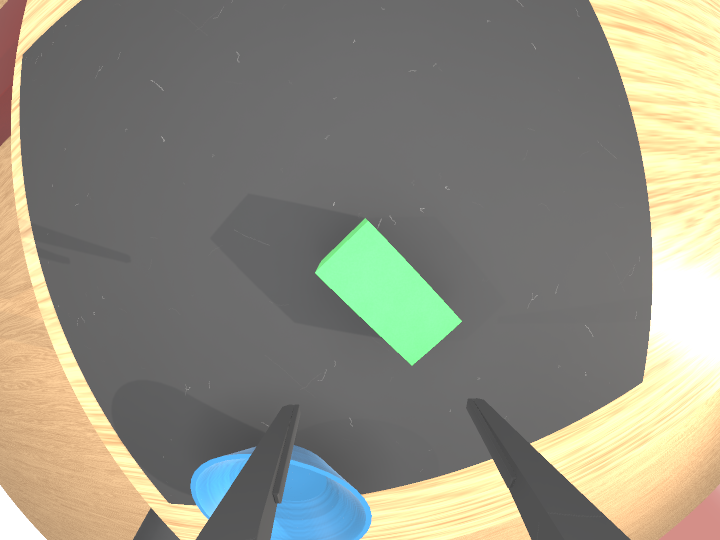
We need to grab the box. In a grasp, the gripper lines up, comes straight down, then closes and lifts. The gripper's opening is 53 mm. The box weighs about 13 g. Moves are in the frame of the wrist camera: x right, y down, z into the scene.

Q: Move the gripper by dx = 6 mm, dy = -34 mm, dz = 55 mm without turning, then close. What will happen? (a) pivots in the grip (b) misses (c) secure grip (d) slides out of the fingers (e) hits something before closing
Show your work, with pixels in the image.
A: Open fingertips: (331, 290) and (444, 289)
Their height above the table: 16 mm
Way in: clear.
The fingers overlap it by 11 mm from their tips.
Width at the pads: 46 mm
Once gripped, the pads press on it about 30° from head-on.
Weight: about 13 g
Center of mass: (388, 290), 1 mm horizontally from the middle of where it's gripped
The pads can hold that.
Answer: c
